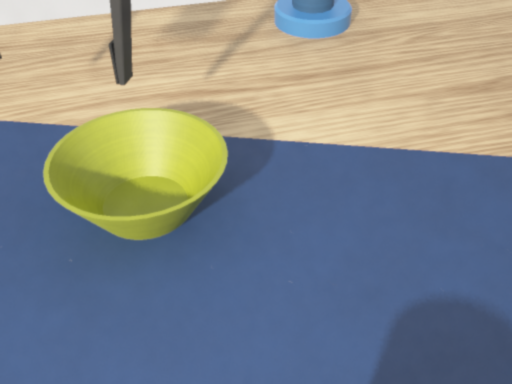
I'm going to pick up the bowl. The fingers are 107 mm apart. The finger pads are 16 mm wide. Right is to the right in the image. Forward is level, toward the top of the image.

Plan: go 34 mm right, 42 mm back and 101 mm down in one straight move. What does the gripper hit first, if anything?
The bowl
